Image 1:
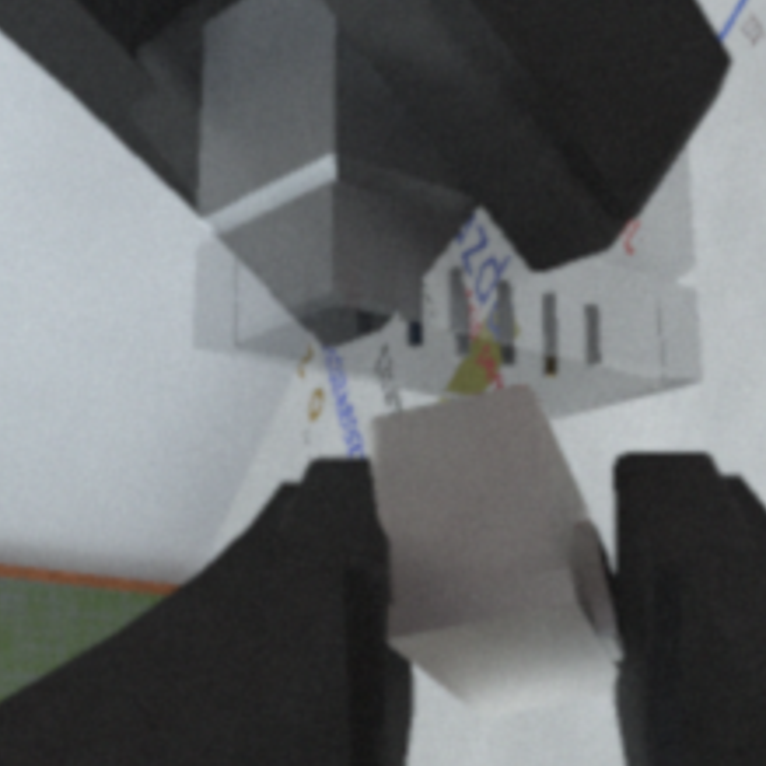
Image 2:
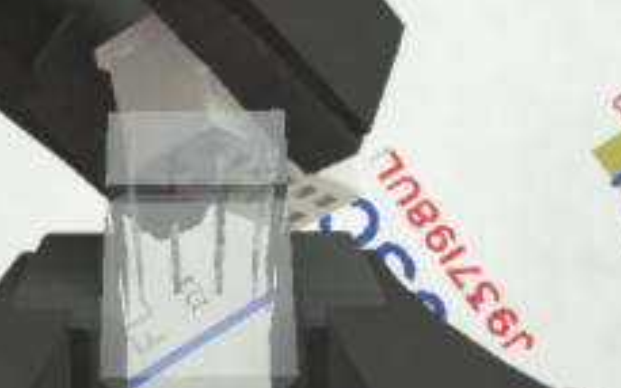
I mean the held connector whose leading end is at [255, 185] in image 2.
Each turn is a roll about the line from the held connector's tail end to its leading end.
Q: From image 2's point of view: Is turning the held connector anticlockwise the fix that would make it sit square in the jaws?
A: yes

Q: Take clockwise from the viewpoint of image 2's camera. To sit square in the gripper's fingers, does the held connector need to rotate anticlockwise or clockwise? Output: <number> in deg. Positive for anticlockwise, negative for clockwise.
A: 10
